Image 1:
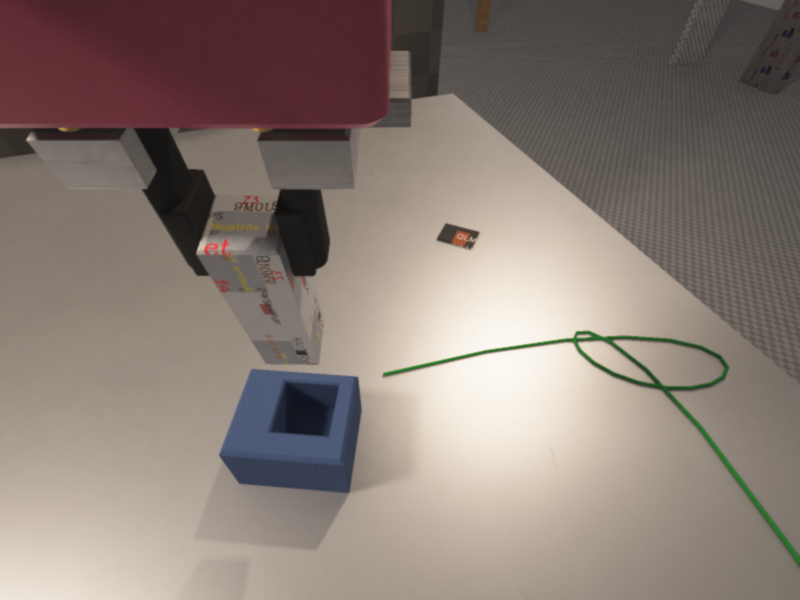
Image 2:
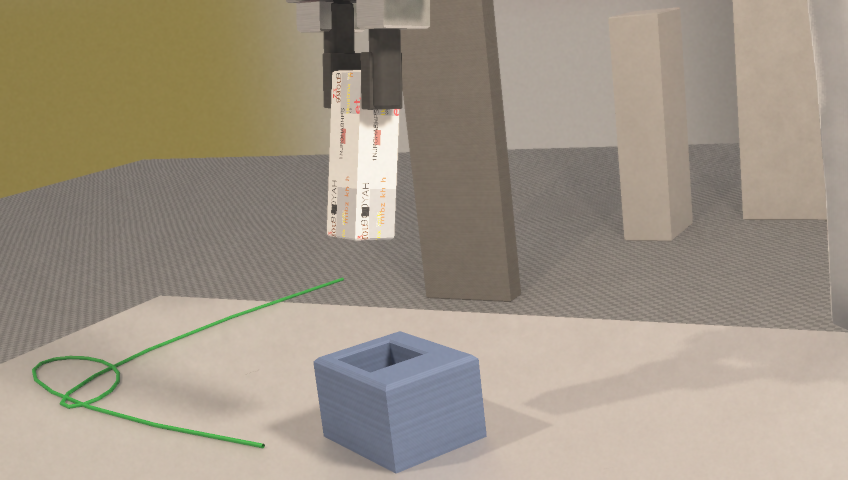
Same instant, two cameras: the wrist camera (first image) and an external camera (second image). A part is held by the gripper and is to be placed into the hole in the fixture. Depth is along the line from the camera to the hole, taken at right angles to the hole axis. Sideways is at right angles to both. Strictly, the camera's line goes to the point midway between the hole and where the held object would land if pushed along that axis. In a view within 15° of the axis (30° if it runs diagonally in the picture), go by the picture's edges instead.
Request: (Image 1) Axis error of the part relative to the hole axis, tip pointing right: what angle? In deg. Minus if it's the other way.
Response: 4
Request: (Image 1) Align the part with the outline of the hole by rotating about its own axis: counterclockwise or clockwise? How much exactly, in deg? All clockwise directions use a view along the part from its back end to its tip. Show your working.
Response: Across its tip, its midline runs from (272, 341) to (319, 341)
Matched to the hole, that would run from (273, 339) to (319, 343)
So it's rolled about 4° counterclockwise
Answer: 4° clockwise
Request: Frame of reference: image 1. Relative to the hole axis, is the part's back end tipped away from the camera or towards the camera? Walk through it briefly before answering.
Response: If it were straight, the part would be seen about 40° from end-on
It's seen about 29° from end-on
Its back end leans 40 - 29 = 11° towards the camera, so its tip points away from the camera
Answer: towards
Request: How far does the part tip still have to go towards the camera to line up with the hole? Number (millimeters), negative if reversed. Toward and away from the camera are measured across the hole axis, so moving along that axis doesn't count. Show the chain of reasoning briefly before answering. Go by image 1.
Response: Image 1: tip at (296, 341), hole at (306, 406)
Image 2: tip at (360, 237), hole at (380, 355)
Let g be the gap along the axis, d the offset away from image 1's camera, and s the offset to the right in image 1
s ≈ 3.7 mm
In image 1 it looks 26.4 mm out along the axis: 0.52 g + 0.85 d - 0.01 s = 26.4
In image 2 it looks 52.0 mm out along the axis: 0.95 g - 0.27 d + 0.17 s = 52.0
Solving: g = 53.6 mm, d = -1.7 mm
Answer: -1.7
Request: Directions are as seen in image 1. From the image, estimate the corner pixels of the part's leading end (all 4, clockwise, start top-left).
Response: (276, 320), (322, 321), (317, 363), (269, 363)
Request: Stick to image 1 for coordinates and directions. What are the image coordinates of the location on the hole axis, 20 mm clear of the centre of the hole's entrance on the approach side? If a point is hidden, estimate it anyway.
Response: (299, 385)
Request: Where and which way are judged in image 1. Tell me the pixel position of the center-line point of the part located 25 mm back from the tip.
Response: (283, 310)
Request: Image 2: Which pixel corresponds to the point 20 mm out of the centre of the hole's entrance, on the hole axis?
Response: (374, 312)
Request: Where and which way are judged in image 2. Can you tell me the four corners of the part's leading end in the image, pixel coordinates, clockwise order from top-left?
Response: (329, 236), (364, 235), (391, 239), (355, 240)
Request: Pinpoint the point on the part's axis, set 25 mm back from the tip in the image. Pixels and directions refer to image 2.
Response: (362, 180)
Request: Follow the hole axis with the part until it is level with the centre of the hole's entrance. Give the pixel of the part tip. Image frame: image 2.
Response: (375, 353)
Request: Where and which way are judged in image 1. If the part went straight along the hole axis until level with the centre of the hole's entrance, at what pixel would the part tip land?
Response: (314, 407)
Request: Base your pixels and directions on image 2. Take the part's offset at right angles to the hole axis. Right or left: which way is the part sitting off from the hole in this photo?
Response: left
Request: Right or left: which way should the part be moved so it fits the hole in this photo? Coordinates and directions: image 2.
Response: right
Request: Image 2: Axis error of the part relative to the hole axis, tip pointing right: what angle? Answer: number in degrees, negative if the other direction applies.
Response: -9
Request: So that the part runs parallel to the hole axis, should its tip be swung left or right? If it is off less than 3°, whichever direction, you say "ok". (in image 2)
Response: right
